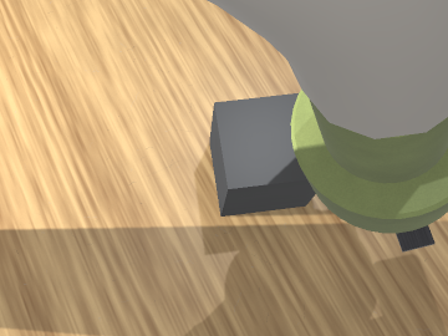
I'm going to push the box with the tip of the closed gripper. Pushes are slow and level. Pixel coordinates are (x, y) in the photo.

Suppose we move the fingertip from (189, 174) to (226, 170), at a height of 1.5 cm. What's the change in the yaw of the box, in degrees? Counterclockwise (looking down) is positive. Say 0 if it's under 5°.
0
